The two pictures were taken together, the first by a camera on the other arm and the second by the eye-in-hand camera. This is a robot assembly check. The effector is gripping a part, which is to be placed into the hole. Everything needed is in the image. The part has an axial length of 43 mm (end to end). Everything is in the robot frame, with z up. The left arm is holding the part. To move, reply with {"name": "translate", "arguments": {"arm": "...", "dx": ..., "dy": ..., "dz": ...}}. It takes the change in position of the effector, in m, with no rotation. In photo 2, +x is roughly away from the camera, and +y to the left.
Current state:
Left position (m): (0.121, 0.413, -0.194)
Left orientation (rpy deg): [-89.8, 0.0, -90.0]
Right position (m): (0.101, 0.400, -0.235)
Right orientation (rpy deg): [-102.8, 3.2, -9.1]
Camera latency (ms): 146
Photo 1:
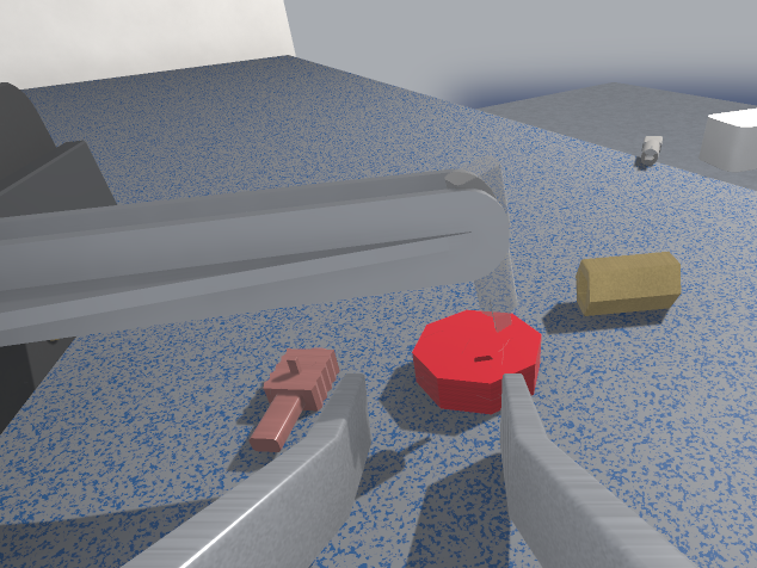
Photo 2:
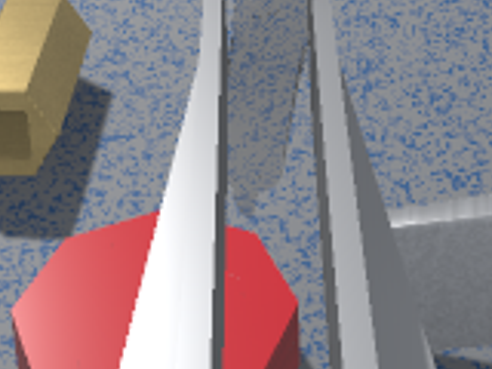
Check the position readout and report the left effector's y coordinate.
0.413 m
